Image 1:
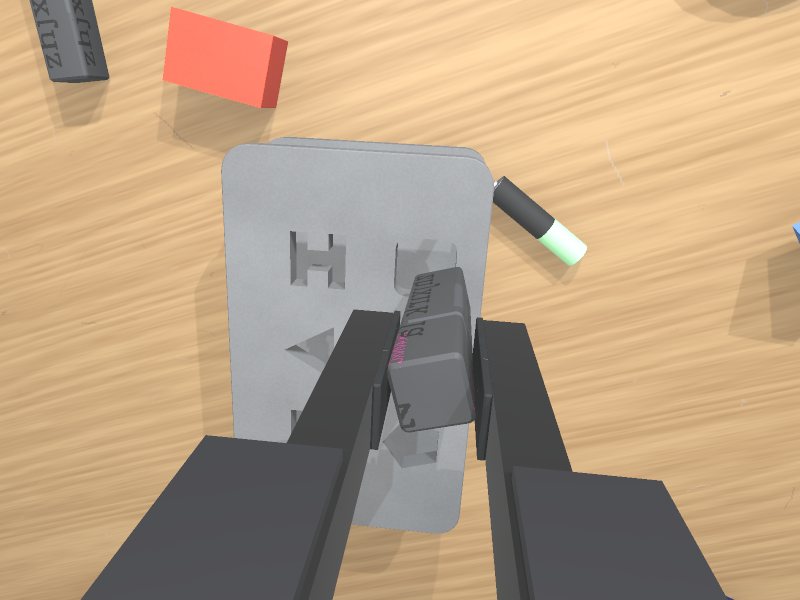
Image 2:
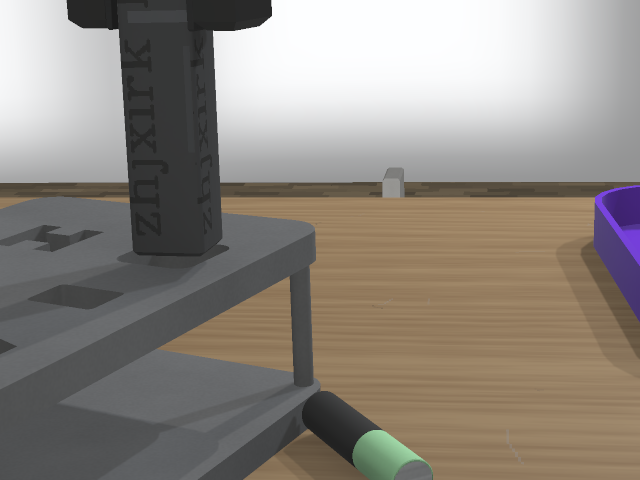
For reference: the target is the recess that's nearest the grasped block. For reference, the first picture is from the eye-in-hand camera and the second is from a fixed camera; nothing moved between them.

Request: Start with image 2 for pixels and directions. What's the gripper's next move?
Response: Swing the grasped block's rear end 2.1° nearer to the camera, pivoting on its tip. Roll it 16.4° clockwise, as seen from its rear end. Move the grasped block 9.3 mm further from the camera. Then guide it straight in.
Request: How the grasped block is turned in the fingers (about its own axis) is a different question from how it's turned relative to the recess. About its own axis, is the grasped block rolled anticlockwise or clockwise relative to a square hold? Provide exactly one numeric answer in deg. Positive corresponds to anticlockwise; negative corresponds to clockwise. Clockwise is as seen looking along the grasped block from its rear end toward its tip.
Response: 16.3
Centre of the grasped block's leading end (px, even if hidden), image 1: (442, 293)
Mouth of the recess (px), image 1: (425, 268)
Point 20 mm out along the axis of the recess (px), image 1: (421, 286)
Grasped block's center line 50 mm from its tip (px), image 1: (436, 347)
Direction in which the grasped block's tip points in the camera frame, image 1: [0.11, -0.28, 0.95]
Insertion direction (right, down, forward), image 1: [0.10, -0.32, 0.94]
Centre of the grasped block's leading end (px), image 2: (178, 248)
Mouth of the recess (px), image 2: (173, 253)
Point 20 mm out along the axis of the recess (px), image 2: (167, 166)
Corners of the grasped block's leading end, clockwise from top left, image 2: (136, 255), (158, 240), (219, 241), (200, 256)
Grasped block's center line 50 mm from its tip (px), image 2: (165, 14)
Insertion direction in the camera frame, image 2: [0.03, 0.96, 0.26]
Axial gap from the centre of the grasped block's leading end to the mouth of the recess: 3.6 mm
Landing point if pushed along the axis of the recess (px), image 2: (179, 264)
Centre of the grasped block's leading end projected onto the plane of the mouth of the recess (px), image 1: (442, 289)
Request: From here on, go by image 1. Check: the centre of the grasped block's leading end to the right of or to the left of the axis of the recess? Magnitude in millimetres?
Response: Right, 6.8 mm
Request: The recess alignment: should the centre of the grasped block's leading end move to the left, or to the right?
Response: Left
